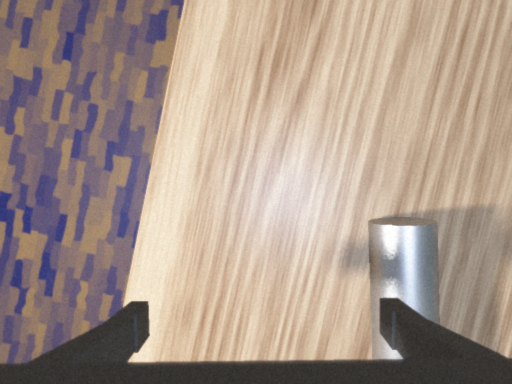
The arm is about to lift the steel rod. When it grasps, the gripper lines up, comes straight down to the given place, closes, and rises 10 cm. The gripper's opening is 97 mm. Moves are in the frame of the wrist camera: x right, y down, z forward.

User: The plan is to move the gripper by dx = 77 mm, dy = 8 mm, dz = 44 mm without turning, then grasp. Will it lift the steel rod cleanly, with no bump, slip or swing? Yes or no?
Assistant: No
